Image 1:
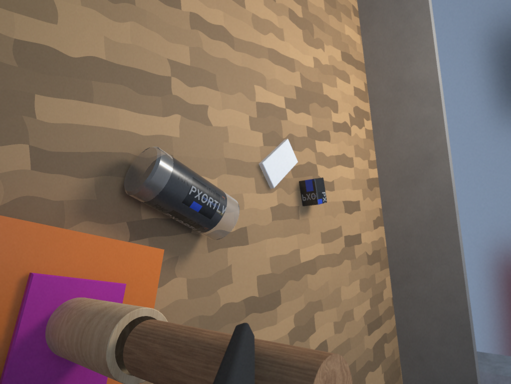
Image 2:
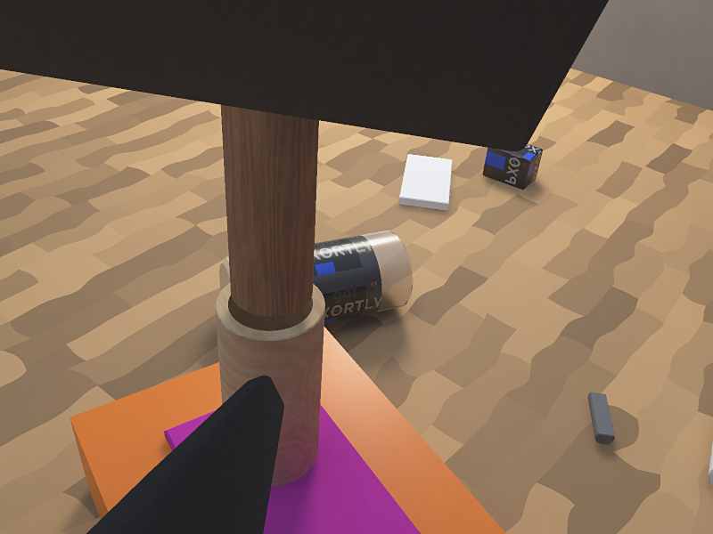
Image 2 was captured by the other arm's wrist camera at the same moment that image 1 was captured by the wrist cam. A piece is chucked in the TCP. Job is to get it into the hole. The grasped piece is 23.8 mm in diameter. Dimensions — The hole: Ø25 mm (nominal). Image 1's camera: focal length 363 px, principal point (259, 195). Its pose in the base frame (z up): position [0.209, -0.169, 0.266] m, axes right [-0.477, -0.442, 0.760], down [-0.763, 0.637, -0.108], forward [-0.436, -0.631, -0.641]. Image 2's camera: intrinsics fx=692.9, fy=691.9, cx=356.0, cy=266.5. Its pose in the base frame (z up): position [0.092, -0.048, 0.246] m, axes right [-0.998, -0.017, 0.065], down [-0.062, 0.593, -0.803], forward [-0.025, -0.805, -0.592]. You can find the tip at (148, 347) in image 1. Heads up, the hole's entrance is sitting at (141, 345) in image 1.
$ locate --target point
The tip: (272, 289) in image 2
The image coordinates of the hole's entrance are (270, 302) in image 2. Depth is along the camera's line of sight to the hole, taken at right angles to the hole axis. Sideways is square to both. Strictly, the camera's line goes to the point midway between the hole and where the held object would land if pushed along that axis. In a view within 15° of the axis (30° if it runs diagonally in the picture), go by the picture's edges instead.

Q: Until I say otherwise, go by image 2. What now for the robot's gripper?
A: It's lined up and straight, so guide it straight in.

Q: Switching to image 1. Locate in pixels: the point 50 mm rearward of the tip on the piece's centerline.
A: (228, 370)

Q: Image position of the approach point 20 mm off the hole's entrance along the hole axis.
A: (168, 352)

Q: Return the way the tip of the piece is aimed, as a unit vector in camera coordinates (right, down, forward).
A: [-0.76, 0.11, 0.64]

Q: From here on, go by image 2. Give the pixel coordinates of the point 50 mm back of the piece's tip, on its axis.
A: (270, 132)

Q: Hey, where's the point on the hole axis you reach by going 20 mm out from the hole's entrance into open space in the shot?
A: (270, 247)

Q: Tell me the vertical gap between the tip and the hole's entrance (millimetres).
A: 5.0 mm

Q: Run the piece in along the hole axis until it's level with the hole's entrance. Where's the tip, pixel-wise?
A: (272, 303)

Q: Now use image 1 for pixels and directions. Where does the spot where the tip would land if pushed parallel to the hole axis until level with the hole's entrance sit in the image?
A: (142, 346)
